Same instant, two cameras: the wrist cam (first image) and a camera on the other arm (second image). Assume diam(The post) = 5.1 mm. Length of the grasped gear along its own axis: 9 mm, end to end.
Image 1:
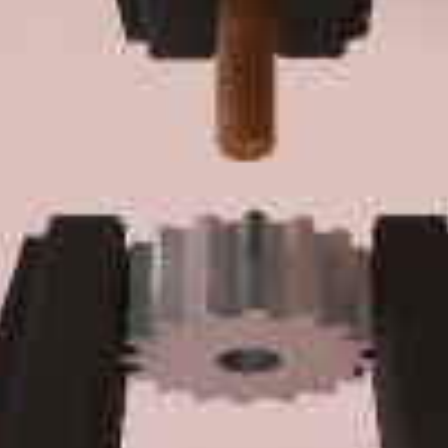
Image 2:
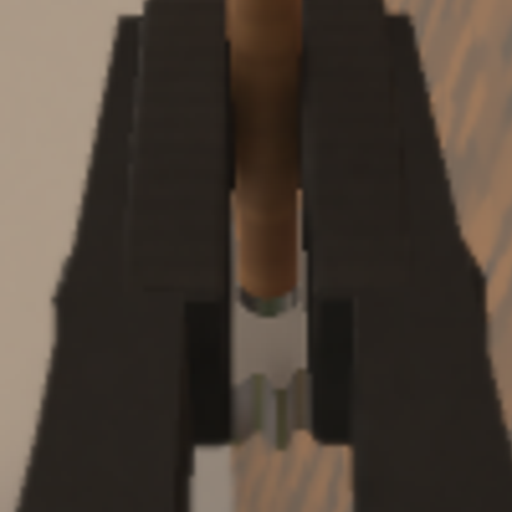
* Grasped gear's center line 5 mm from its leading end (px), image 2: (269, 329)
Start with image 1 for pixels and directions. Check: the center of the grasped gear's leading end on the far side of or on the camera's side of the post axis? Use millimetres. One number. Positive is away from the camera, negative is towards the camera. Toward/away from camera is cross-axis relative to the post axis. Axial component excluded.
5.3
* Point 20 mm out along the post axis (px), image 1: (246, 375)
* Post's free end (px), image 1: (245, 150)
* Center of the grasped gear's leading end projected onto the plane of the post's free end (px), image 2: (268, 229)
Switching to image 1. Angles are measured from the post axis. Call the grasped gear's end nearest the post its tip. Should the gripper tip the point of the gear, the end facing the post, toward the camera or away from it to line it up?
Toward the camera
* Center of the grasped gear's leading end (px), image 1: (248, 269)
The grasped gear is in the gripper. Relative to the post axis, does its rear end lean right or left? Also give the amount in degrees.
Left, 0.1°
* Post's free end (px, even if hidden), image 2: (268, 277)
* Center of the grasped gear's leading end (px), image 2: (269, 293)
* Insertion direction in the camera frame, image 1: [-0.02, -0.94, 0.34]
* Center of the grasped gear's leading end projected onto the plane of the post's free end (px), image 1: (248, 176)
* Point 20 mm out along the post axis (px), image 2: (271, 413)
